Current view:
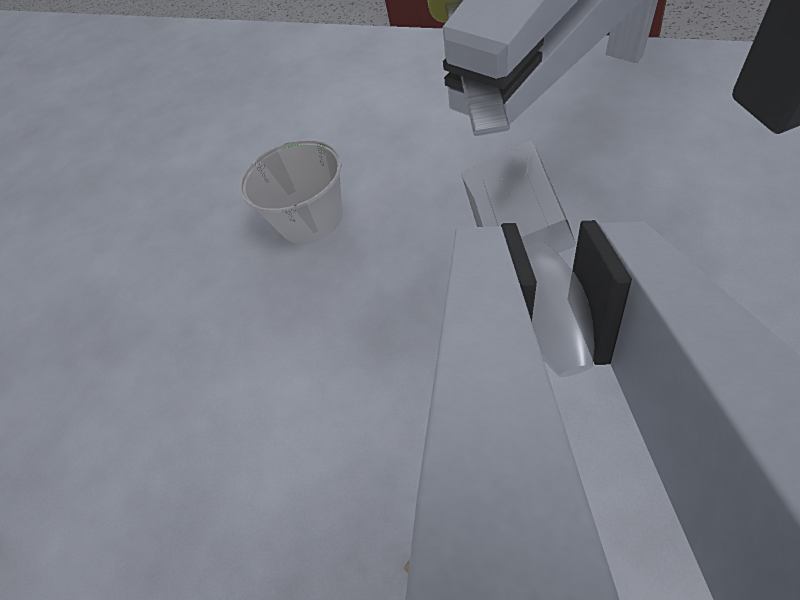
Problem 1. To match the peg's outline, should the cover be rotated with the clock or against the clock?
with
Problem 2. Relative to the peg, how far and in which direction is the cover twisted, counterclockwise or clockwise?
It's twisted 17.9° counterclockwise.
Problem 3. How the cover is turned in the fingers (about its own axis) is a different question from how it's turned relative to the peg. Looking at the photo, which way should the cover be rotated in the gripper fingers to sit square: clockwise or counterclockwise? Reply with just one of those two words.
clockwise
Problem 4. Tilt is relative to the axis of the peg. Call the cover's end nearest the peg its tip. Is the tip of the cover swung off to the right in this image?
No.
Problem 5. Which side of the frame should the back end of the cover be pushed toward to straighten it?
Left
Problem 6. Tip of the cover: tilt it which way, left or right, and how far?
4.2° to the right
